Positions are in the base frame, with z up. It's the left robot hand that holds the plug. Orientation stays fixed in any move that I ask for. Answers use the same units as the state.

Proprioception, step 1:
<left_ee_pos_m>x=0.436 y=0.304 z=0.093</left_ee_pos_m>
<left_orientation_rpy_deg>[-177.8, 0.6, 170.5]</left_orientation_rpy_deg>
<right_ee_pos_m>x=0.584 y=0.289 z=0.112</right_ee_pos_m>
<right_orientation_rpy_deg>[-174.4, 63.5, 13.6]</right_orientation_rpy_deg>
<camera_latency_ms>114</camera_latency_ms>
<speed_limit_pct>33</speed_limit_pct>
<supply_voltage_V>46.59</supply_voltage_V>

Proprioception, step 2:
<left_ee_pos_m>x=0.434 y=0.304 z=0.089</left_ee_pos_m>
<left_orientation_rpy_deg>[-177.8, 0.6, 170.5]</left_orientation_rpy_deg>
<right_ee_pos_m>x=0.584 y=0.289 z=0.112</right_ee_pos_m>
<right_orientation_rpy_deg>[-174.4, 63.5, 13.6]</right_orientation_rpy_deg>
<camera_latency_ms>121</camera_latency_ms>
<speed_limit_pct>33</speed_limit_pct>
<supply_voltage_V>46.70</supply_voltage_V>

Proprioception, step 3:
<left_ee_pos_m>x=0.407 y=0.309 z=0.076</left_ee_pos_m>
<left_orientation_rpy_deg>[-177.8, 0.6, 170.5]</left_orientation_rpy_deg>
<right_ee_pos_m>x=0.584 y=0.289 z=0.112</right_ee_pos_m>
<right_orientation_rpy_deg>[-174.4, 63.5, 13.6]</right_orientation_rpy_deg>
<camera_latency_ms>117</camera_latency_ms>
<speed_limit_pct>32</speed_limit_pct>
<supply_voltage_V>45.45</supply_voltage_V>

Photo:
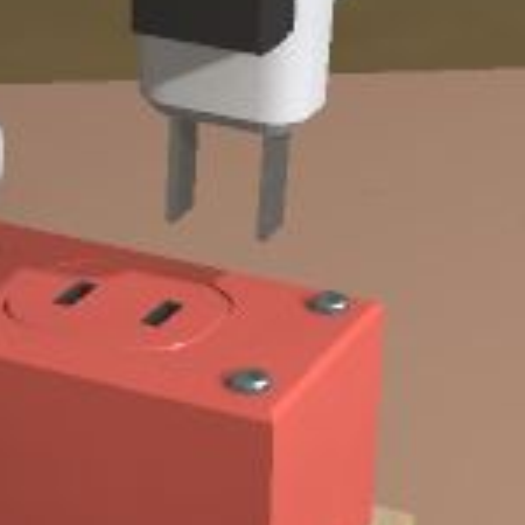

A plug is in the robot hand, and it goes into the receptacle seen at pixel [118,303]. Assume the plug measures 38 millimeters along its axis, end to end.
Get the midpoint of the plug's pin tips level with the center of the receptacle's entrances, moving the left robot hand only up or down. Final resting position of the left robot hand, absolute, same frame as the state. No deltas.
x=0.407 y=0.309 z=0.068

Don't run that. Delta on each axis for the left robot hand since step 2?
x=-0.027 y=0.005 z=-0.013
